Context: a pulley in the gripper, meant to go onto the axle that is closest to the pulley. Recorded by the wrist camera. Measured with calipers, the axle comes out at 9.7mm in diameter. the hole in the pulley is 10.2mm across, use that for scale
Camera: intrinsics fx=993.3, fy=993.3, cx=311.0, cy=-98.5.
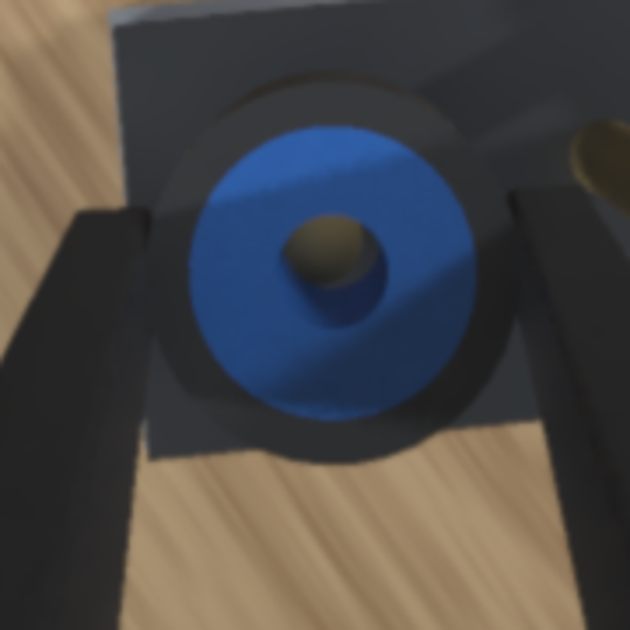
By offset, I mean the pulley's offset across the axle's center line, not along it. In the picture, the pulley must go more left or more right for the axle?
More left

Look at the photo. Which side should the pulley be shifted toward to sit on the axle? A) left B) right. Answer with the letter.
A

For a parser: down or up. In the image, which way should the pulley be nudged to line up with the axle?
down

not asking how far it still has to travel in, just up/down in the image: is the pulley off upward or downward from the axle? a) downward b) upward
b

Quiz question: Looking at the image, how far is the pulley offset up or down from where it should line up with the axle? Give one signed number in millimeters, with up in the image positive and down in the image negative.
+0.6 mm
